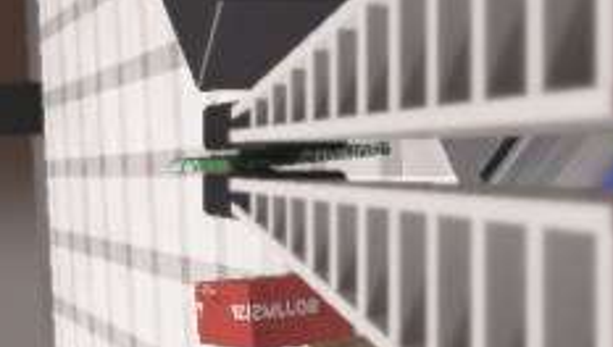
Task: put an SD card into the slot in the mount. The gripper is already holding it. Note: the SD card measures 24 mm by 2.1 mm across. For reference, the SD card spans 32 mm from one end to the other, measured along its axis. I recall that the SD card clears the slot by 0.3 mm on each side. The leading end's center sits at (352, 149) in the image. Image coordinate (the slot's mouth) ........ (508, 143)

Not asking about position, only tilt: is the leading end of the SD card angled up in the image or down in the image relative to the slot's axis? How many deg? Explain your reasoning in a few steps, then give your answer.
Leading end at (352, 149)
30 mm back along its center line: (207, 164)
If it were straight, that would be at (199, 156)
The difference has a component of 8.7 px down in the image
At about 5.75 px/mm, that's 8.7 / 5.75 = 1.5 mm
Its back end leans asin(1.5 / 30) = 3° that way, so its leading end points up in the image
Answer: up, 3°
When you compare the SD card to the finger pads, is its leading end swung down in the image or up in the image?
up
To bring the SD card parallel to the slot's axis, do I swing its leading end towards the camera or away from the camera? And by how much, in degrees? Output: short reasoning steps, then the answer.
If it were straight, the SD card would be seen about 63° from end-on
It's seen about 57° from end-on
Its back end leans 63 - 57 = 6° towards the camera, so its leading end points away from the camera
Answer: towards, 6°
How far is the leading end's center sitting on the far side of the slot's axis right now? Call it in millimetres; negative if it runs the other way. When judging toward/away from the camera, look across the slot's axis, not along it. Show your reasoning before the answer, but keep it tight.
Leading end at (352, 149), slot at (508, 143)
Gap along the axis ≈ 34.3 mm
Pushed straight in, it lands at (508, 141)
Its miss has a component of 0.2 px towards the camera
Scale that way ≈ 3.01 px/mm
Offset = 0.2 / 3.01 = 0.1 mm
Answer: -0.1
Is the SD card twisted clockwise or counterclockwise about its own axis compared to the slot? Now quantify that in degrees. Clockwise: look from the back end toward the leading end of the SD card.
clockwise, 37°
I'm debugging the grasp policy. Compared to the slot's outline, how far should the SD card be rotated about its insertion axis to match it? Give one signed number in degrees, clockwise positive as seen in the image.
-37°
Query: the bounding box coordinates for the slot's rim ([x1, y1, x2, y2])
[479, 97, 541, 185]
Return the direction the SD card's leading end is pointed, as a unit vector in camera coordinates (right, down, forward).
[0.88, -0.10, 0.46]
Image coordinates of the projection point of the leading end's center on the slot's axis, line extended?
(352, 150)
